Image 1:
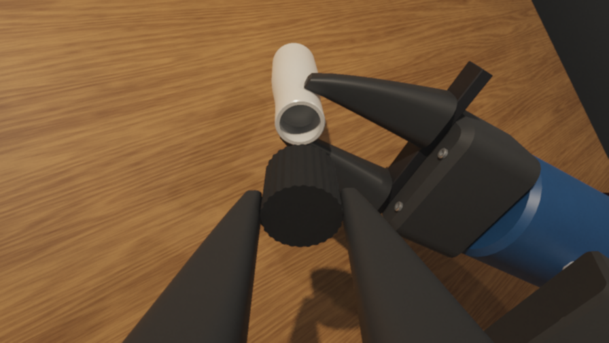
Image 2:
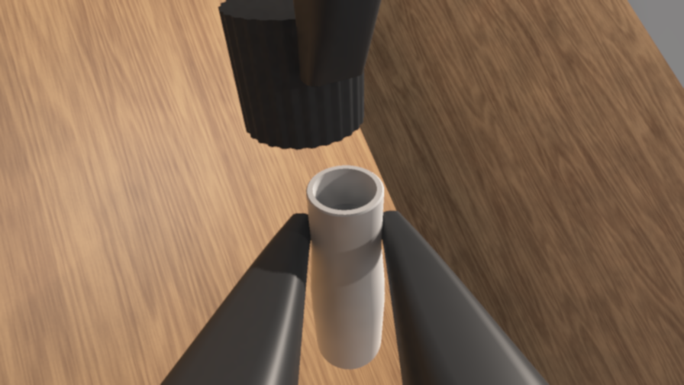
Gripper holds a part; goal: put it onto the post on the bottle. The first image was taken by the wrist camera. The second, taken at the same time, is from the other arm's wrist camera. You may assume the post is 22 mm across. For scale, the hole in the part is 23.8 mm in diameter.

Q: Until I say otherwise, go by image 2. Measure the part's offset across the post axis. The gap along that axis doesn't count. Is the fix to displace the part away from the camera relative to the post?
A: Yes
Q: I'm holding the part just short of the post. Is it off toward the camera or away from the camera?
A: It's off toward the camera.
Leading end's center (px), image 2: [304, 117]
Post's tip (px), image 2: [344, 188]
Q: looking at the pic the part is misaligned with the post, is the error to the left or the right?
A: to the left
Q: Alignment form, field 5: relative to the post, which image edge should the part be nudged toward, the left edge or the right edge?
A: Right edge
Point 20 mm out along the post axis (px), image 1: [302, 147]
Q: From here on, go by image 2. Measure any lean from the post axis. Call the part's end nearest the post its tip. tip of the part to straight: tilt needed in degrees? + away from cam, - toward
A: +2°
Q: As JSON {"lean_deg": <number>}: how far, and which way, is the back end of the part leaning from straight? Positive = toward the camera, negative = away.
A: {"lean_deg": -2}
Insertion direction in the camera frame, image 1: [-0.06, -0.56, 0.83]
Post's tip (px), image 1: [300, 123]
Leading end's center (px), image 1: [300, 174]
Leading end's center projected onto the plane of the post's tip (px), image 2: [312, 196]
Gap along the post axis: 25 mm
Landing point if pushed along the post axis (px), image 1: [298, 142]
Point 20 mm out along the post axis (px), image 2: [343, 126]
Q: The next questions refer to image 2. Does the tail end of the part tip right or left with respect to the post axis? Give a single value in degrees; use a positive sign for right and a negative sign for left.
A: -1
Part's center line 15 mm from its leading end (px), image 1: [301, 199]
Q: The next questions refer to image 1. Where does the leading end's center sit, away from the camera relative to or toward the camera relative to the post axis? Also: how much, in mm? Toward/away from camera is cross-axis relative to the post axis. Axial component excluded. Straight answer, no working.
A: 9 mm away
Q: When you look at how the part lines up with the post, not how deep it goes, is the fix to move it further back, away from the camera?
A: No
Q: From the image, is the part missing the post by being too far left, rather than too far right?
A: Yes
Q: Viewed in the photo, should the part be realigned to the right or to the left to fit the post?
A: Right
